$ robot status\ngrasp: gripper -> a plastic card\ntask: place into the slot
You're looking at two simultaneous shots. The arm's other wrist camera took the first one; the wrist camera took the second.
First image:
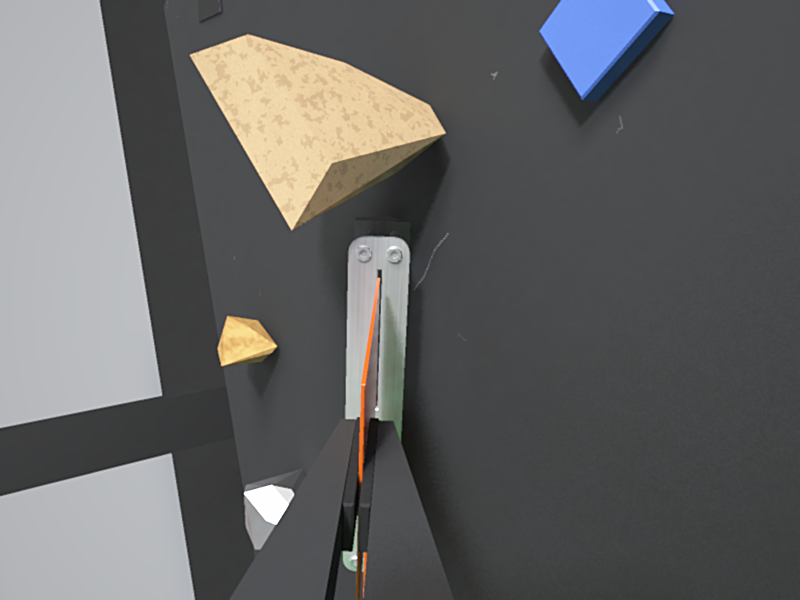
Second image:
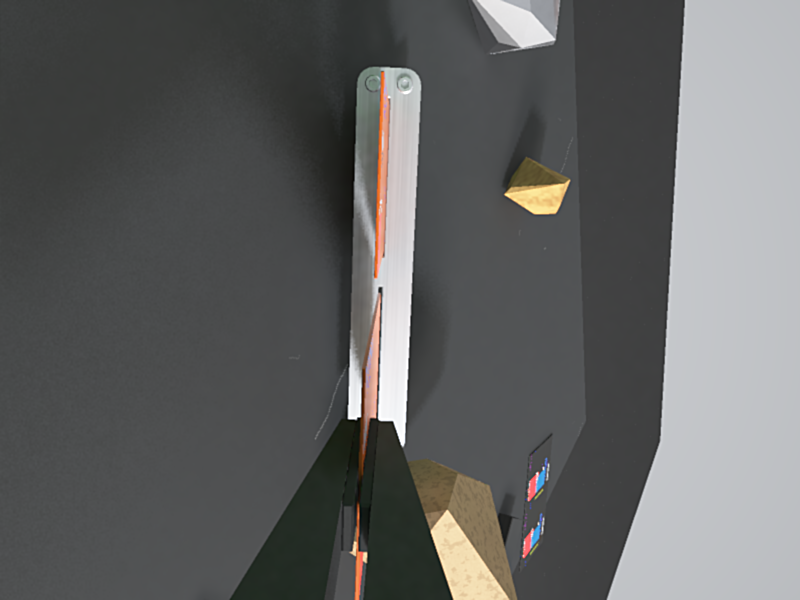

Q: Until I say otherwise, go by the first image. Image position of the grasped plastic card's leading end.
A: (376, 351)
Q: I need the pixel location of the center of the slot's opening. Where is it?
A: (377, 342)
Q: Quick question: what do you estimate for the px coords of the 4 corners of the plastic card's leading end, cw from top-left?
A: (377, 281), (380, 282), (375, 417), (373, 417)
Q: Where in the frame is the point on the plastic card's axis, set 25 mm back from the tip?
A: (373, 381)
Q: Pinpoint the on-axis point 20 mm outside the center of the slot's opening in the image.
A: (375, 362)
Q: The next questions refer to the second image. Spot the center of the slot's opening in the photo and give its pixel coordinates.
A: (377, 358)
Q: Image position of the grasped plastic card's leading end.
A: (376, 367)
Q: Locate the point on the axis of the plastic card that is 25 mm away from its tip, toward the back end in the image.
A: (373, 391)
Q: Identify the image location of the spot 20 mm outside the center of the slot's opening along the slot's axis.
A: (375, 376)
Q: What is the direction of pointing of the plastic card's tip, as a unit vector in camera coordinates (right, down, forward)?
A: [0.00, -0.19, 0.98]
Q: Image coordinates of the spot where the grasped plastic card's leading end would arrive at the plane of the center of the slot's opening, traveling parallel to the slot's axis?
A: (377, 358)
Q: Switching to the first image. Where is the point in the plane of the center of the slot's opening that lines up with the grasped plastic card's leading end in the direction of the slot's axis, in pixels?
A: (377, 341)
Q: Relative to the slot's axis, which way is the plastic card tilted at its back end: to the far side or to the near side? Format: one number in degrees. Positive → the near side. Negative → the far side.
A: 0.0
